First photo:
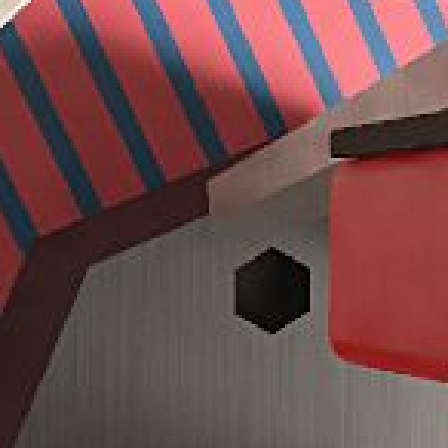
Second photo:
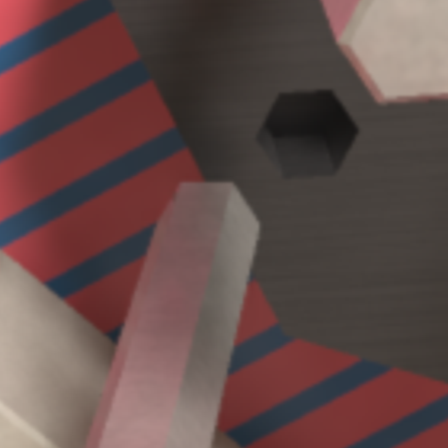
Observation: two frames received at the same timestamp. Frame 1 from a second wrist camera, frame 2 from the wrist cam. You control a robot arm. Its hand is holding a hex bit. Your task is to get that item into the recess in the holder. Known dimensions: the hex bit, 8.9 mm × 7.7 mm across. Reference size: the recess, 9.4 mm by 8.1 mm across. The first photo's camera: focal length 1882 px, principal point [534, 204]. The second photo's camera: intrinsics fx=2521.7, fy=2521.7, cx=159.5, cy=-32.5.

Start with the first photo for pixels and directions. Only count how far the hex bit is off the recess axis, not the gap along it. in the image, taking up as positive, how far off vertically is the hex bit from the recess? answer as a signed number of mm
+8 mm
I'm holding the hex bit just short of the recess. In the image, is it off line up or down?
up
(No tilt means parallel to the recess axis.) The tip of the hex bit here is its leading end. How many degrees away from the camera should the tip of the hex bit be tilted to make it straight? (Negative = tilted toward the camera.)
-3°
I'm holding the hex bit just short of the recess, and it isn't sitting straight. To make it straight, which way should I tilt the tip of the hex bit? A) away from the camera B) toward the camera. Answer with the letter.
B
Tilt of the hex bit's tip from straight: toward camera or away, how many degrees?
Away, 3°
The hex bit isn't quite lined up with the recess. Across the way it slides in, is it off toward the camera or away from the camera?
toward
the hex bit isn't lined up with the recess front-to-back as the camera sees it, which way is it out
forward, toward the camera
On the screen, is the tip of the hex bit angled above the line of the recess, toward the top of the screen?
No
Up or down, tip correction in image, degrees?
Up 9°
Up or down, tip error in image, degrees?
Down 9°
